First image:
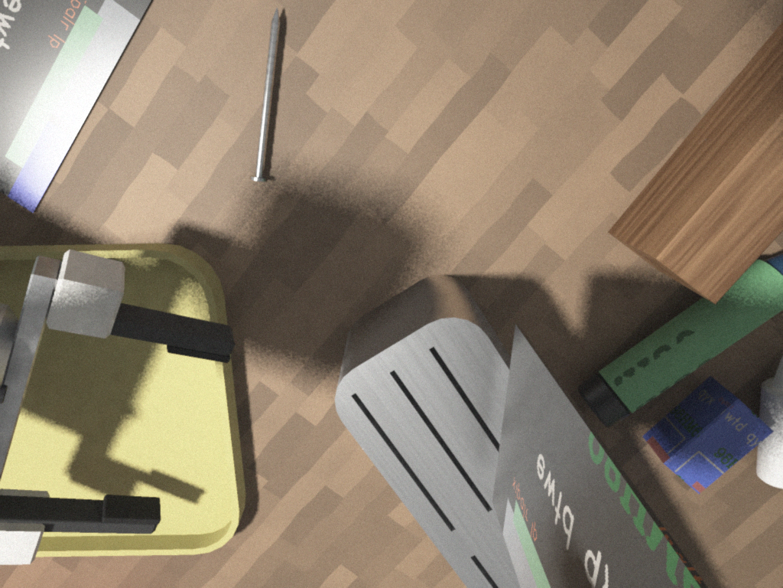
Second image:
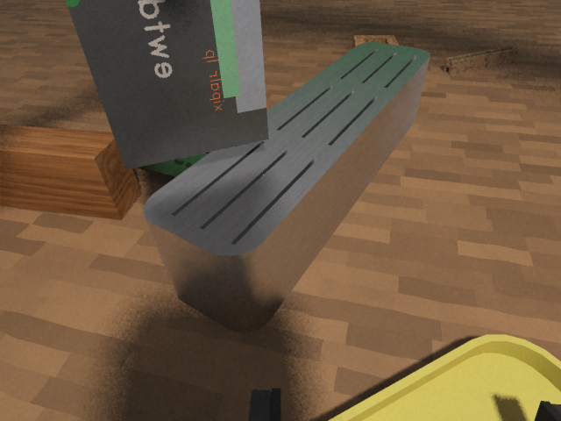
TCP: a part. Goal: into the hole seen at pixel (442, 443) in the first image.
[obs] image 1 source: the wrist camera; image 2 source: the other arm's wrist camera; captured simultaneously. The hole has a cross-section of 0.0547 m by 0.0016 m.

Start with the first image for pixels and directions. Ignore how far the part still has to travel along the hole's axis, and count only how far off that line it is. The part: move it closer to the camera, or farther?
Farther

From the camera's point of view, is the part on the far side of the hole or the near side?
The near side

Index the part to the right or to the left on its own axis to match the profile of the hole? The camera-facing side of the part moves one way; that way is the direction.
Left

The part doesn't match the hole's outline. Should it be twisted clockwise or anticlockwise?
anticlockwise

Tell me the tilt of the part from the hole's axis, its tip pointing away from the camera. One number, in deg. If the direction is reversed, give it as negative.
-1.8

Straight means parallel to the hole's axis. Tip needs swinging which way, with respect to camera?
Away from the camera.

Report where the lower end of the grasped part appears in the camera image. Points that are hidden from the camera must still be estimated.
[504, 417]

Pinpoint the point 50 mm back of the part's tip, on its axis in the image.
[566, 552]

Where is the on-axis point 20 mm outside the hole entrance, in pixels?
[449, 485]

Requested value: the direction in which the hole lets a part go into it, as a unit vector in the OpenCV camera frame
[0.00, -0.29, 0.96]

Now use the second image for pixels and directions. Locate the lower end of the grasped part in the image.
[200, 153]

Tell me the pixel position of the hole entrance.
[250, 184]

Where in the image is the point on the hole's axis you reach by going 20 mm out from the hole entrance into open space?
[245, 136]

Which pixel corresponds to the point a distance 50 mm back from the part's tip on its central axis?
[170, 2]

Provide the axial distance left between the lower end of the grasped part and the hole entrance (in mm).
8 mm

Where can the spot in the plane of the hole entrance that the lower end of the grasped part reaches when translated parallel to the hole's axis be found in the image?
[204, 171]

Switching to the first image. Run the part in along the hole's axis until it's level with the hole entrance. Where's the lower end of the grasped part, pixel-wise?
[499, 402]
